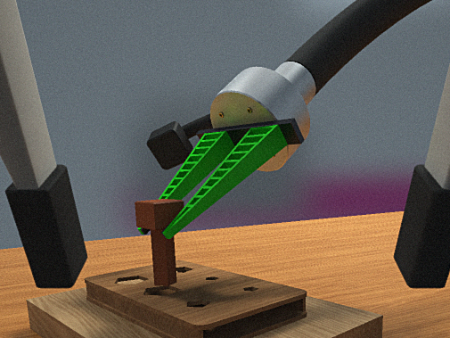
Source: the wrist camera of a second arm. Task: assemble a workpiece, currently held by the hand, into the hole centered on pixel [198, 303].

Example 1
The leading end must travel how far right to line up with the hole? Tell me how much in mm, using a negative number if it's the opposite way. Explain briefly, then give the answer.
Leading end at [164, 283], hole at [198, 303]
Gap along the axis ≈ 8.3 mm
Pushed straight in, it lands at [165, 293]
Its miss has a component of 31.7 px left
Scale that way ≈ 1.39 px/mm
Offset = 31.7 / 1.39 = 22.8 mm
=> 22.8
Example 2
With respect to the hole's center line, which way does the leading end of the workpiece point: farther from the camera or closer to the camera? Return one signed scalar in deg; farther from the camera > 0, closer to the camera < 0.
0
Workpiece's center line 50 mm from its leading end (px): [160, 216]
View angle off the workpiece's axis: 76 deg
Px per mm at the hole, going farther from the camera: 0.4
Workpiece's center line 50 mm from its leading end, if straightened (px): [160, 216]
